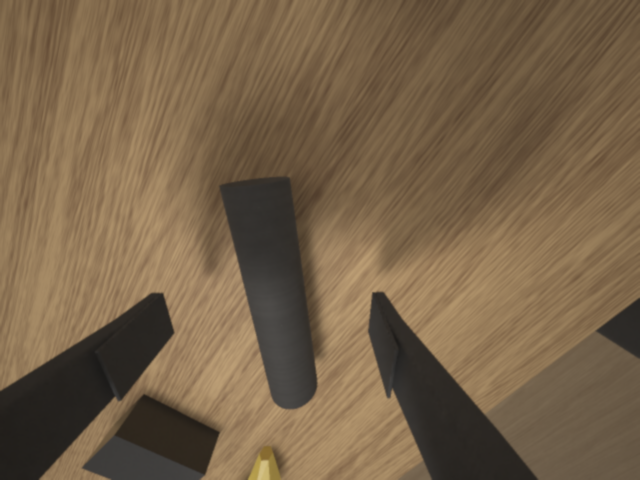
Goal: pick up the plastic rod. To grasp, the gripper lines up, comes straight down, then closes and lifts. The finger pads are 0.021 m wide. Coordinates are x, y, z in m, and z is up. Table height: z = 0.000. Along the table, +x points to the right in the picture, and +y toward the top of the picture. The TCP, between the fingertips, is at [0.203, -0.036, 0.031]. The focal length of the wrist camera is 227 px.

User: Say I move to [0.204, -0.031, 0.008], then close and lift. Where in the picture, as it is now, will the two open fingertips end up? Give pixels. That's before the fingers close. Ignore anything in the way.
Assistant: [197, 275] and [362, 275]

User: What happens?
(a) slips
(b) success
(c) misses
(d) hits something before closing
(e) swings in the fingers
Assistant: b
